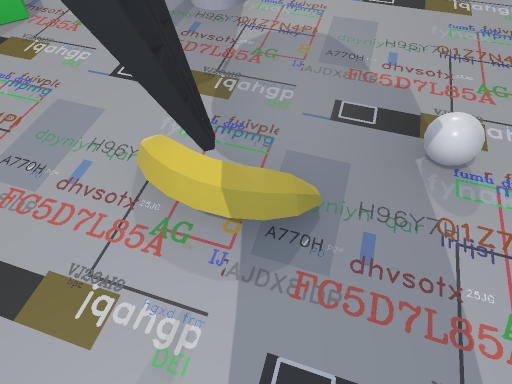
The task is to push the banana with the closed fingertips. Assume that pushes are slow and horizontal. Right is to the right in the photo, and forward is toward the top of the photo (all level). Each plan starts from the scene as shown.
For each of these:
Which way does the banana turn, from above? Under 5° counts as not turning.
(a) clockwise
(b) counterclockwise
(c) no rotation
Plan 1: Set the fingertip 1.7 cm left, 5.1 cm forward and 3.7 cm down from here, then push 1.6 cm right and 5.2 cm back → b
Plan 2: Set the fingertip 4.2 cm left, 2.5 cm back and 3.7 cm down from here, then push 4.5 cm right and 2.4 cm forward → b
